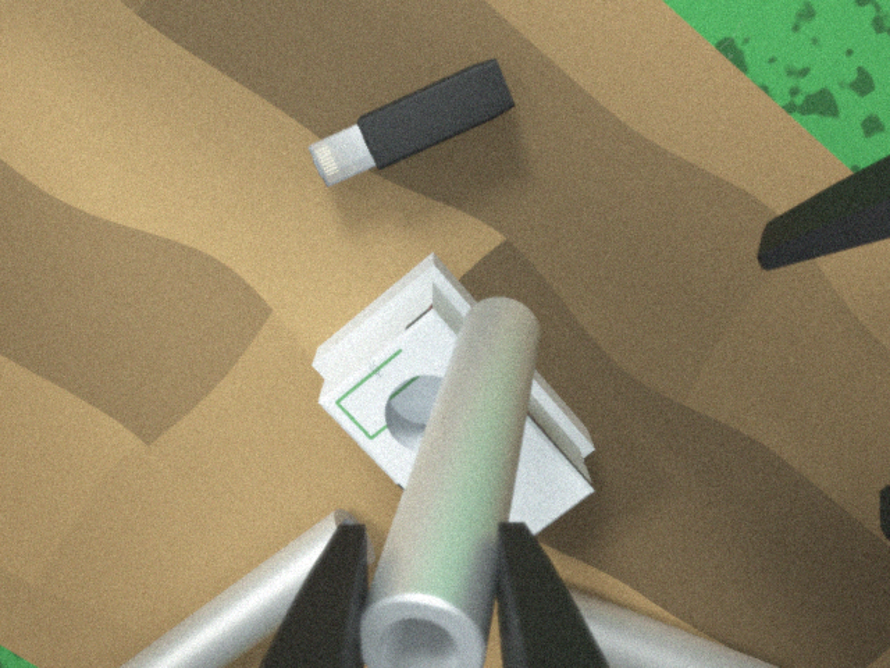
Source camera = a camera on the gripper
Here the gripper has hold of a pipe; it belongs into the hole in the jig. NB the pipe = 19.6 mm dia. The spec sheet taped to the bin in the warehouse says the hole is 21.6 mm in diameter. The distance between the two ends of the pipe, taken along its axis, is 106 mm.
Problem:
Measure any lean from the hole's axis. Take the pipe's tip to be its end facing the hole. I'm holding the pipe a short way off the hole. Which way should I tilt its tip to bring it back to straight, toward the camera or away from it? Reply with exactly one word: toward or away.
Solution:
away
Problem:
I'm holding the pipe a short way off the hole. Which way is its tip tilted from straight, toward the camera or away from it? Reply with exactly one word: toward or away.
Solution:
toward
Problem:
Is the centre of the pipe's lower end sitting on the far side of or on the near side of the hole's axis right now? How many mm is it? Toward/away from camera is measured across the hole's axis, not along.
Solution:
20 mm to the near side
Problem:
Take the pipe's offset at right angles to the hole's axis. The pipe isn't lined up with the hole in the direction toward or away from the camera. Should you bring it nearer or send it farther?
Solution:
Farther
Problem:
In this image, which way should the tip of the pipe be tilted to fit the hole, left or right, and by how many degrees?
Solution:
Left, 11 degrees
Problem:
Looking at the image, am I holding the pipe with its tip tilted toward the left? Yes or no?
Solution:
No
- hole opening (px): (426, 414)
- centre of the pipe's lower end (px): (500, 333)
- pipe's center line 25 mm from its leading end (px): (487, 382)
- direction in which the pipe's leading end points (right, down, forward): [0.16, -0.43, 0.89]
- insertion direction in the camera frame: [-0.02, -0.31, 0.95]
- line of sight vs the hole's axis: 23°
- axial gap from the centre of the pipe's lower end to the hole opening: 2 mm
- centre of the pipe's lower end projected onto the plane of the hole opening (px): (499, 330)
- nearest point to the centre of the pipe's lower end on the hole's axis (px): (426, 418)
